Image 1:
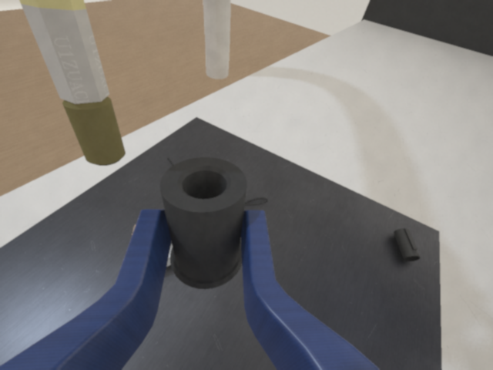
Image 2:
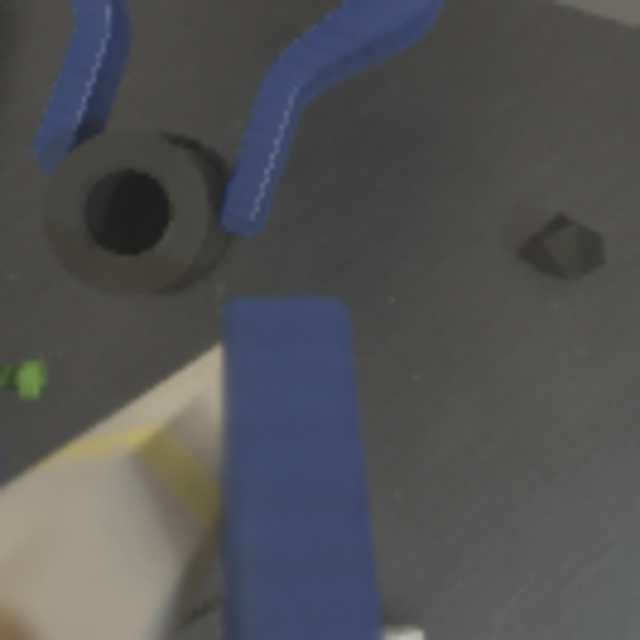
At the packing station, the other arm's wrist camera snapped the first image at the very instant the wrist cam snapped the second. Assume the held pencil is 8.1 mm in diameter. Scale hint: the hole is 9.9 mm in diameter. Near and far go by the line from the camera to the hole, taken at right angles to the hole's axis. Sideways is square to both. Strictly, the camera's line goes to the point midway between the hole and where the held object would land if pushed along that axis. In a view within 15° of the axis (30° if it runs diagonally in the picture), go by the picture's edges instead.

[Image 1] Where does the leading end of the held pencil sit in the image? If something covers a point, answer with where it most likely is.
[107, 158]
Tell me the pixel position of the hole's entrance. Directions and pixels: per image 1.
[204, 180]
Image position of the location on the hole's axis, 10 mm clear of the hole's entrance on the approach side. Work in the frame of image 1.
[203, 140]
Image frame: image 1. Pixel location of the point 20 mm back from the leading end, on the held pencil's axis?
[74, 63]
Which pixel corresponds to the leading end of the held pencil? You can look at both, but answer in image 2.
[300, 335]
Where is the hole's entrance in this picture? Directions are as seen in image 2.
[126, 212]
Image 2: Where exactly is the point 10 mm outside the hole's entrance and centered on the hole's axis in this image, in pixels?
[110, 211]
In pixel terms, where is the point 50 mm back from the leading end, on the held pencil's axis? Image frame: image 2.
[254, 385]
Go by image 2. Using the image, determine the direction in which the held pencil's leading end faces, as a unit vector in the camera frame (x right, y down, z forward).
[0.02, 0.06, 1.00]
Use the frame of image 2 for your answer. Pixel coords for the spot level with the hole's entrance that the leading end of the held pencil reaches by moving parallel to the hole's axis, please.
[300, 335]
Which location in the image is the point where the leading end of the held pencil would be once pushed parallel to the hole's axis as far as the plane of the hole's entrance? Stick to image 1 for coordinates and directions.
[107, 159]
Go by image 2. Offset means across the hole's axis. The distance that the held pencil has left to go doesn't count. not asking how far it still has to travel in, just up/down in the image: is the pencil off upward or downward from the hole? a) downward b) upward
a
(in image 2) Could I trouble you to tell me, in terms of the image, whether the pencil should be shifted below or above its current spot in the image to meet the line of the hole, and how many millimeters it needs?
Above, 14 mm
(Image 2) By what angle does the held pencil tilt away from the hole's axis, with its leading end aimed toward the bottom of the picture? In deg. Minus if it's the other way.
0.0
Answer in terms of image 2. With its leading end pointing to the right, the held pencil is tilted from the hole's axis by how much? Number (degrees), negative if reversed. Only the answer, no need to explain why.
1.4
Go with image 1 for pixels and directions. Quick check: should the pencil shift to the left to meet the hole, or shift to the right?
It should shift to the right.
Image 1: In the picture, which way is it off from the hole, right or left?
left
